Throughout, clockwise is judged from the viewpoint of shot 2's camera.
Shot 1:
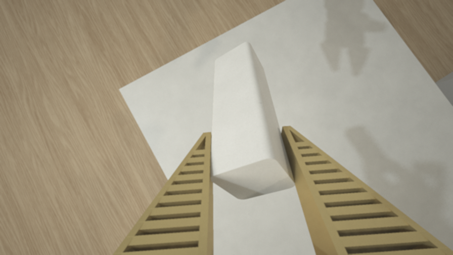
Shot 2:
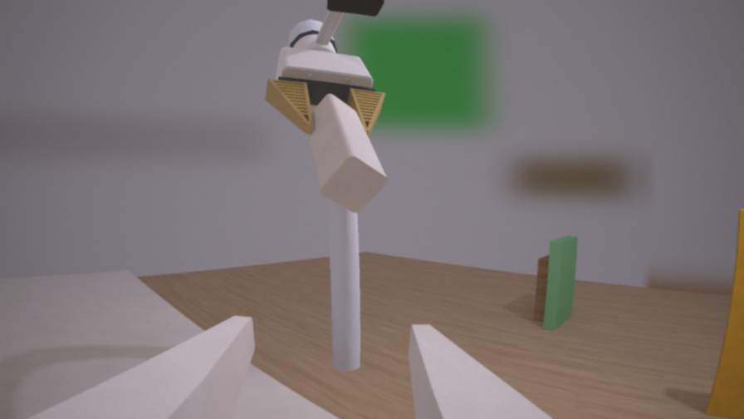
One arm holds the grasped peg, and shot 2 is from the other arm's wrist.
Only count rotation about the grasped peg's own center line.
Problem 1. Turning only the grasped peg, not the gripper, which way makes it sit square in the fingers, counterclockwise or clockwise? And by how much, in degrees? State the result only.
Counterclockwise, 28°

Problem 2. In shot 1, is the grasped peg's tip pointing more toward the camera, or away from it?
Away

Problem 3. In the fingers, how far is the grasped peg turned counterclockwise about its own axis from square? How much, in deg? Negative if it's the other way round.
-28
